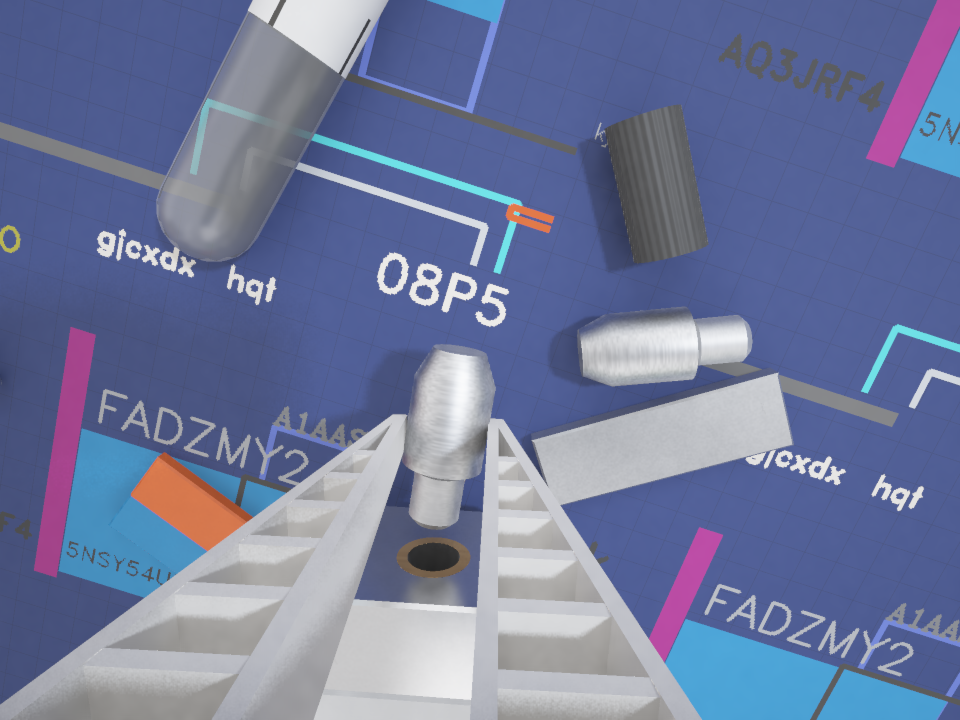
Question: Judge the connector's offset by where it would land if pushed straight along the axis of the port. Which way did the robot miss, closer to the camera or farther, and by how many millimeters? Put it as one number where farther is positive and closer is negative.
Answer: +1 mm
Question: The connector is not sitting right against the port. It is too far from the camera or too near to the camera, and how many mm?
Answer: Too far from the camera, by 1 mm.
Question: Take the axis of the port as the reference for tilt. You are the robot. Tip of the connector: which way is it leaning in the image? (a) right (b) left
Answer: b
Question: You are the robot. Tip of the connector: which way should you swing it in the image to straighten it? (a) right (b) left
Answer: a
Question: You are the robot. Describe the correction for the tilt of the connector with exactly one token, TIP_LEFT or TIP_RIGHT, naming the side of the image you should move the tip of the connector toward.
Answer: TIP_RIGHT
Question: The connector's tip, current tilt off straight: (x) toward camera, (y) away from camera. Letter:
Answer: x
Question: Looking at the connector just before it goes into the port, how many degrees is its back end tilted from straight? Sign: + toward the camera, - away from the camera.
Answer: -3°
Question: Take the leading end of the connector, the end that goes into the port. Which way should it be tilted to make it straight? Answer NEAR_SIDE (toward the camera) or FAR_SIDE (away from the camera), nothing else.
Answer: FAR_SIDE
